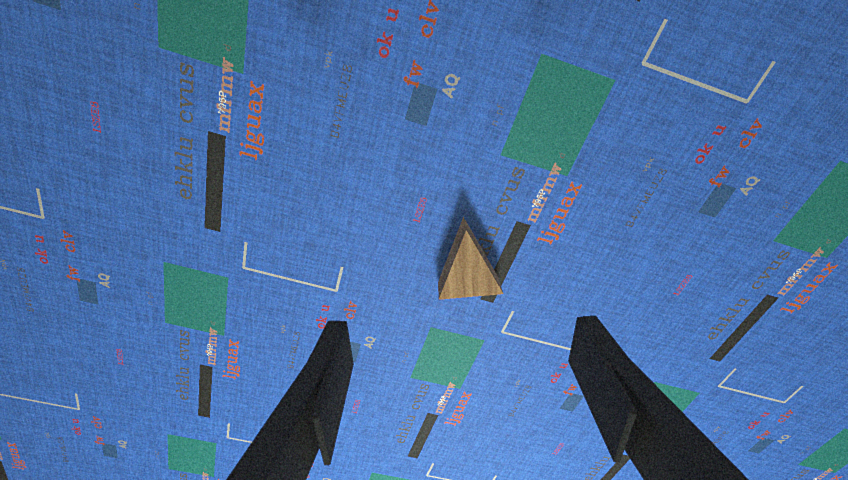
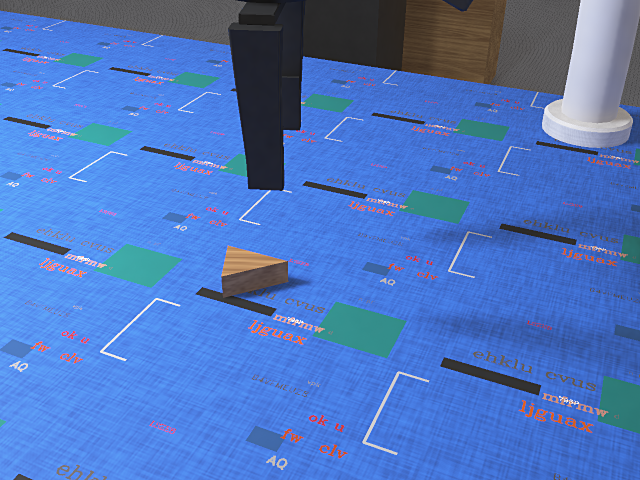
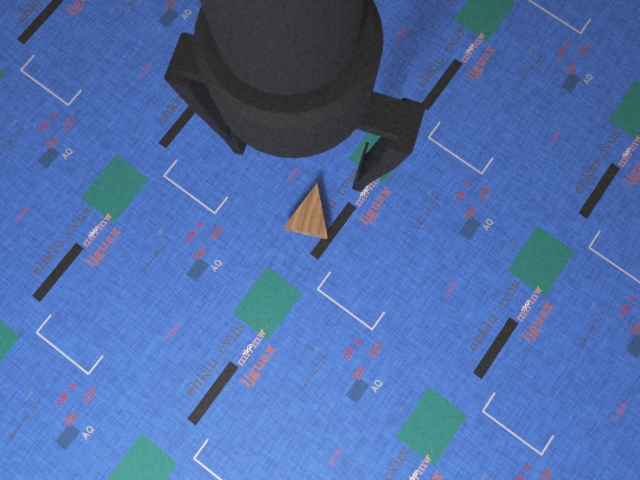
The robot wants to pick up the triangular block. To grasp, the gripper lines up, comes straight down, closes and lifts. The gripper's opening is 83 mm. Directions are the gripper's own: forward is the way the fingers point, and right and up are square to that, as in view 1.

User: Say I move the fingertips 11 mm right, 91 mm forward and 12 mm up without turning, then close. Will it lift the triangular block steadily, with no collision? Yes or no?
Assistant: Yes

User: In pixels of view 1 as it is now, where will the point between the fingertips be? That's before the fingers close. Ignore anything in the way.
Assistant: (468, 215)

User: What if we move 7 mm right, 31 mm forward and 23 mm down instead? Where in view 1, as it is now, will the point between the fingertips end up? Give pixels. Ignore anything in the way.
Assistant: (470, 332)

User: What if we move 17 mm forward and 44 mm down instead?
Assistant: (456, 386)

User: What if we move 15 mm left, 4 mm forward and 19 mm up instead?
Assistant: (418, 293)

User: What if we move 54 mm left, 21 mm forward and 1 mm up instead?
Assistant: (330, 306)

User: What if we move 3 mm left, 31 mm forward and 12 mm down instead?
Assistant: (448, 314)

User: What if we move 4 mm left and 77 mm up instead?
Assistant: (451, 131)

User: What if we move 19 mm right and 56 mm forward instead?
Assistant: (489, 263)

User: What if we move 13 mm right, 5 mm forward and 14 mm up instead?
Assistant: (495, 303)
